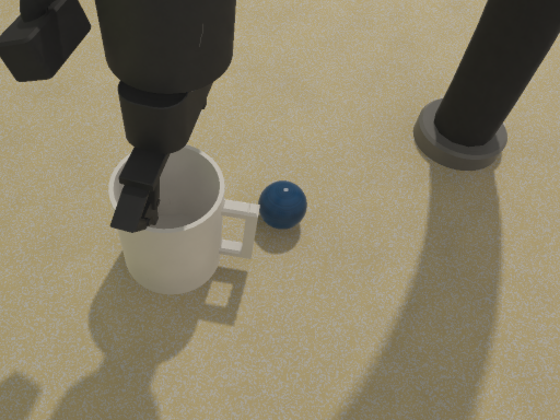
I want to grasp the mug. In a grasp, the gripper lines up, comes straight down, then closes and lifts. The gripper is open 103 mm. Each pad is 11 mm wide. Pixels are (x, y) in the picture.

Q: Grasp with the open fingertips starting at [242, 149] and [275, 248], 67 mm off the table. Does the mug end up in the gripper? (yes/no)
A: no
